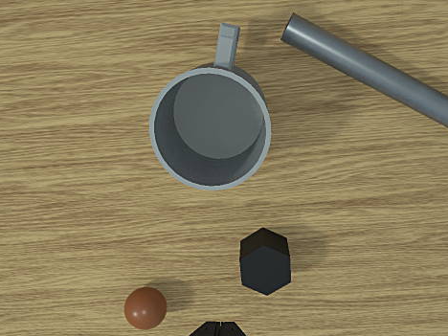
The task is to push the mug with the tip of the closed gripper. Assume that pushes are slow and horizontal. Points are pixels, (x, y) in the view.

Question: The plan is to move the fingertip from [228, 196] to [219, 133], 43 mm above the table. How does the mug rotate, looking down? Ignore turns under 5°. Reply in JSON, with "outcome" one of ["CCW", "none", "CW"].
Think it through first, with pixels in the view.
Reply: In the view, it goes mostly up.
The center of mass is at [216, 113].
The push's line passes through the center of mass.
Pushing up, through the center of mass, slides it with almost no turn.
Answer: {"outcome": "none"}
